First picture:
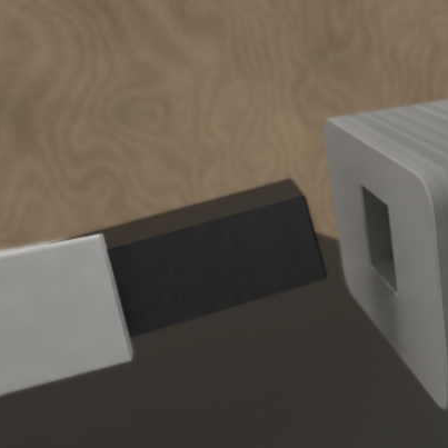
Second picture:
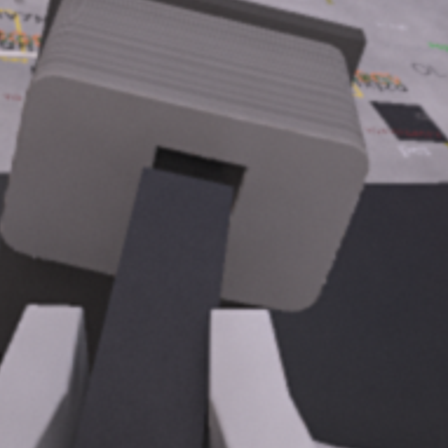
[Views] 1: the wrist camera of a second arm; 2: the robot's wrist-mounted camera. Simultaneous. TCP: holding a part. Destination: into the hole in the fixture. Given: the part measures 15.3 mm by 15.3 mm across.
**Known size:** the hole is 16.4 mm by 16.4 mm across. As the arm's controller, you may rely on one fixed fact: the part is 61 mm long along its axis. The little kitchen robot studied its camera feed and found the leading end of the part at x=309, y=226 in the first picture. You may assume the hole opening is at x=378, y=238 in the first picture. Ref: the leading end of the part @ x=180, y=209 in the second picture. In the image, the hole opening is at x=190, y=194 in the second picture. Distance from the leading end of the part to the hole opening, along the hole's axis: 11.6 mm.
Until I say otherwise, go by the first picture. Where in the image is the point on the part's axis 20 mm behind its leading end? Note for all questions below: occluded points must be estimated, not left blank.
x=198, y=258
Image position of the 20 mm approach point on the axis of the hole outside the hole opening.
x=269, y=261
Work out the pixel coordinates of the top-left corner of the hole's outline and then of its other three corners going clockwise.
x=359, y=185, x=387, y=207, x=397, y=295, x=369, y=265
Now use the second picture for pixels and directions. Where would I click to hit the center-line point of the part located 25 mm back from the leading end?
x=160, y=312
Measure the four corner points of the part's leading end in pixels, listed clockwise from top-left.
x=145, y=167, x=230, y=186, x=213, y=249, x=132, y=231
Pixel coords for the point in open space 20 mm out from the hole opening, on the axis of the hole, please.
x=187, y=260
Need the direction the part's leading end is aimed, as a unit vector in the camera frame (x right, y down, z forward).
[0.08, -0.43, 0.90]
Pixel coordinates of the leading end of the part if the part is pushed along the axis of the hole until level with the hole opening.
x=182, y=173
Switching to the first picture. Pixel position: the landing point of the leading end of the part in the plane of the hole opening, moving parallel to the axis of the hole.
x=371, y=213
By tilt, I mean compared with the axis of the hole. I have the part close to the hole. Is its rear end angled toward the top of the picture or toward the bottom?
Bottom
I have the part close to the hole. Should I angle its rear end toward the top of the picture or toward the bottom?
Top
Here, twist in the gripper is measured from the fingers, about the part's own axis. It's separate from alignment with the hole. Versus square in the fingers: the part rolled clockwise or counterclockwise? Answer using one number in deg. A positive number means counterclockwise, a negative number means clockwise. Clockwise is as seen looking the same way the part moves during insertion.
-12
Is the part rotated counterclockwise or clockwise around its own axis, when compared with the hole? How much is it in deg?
3° counterclockwise
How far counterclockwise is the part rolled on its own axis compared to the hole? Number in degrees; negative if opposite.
+3
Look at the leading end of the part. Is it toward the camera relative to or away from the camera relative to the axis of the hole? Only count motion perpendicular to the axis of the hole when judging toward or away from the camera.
Away
